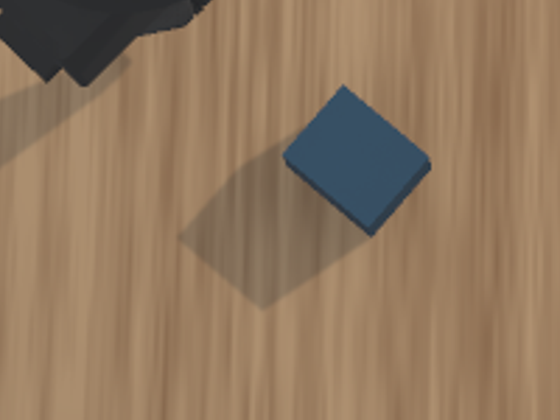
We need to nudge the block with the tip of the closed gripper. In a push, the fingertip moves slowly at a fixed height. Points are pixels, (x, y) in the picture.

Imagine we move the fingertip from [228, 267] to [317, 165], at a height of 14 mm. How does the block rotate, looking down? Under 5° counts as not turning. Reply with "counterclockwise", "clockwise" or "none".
clockwise
